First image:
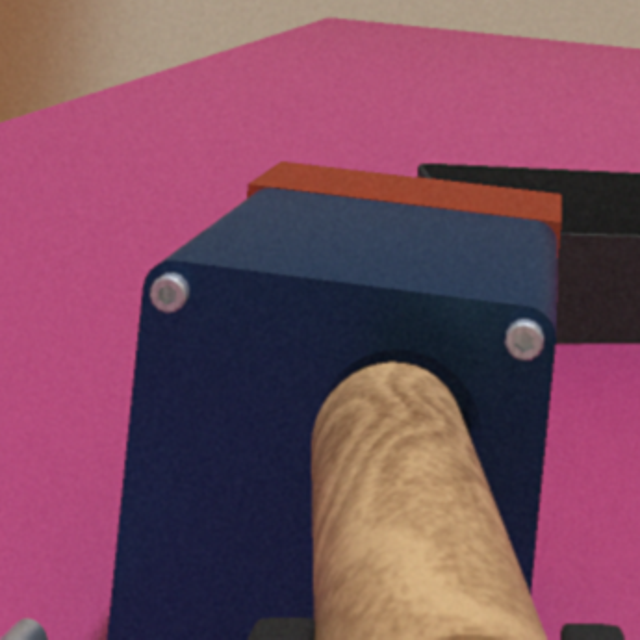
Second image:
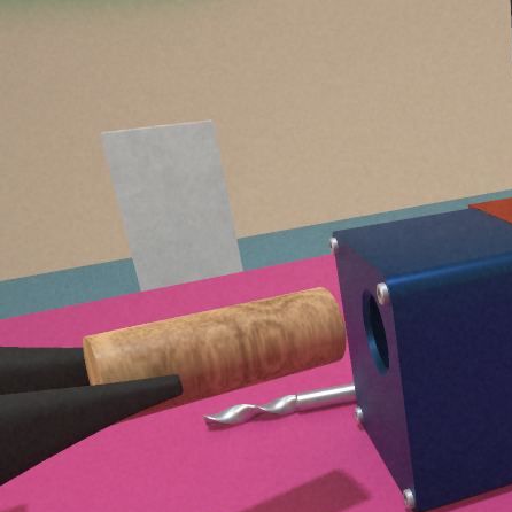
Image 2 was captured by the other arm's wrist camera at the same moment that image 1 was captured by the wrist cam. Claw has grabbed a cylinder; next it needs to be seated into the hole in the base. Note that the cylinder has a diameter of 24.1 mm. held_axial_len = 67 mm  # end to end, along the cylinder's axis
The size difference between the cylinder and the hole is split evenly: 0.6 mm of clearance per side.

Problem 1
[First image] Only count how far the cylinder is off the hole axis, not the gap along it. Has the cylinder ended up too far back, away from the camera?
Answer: No
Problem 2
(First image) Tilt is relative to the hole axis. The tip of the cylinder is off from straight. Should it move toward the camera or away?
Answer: toward
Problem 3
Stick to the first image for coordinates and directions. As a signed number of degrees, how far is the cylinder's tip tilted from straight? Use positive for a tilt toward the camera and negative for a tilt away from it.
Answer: -8°
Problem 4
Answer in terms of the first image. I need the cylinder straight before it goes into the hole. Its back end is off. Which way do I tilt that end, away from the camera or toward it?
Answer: Away from the camera.
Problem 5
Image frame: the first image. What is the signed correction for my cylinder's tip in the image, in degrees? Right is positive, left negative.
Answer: 14°
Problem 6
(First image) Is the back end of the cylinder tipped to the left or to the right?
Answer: right
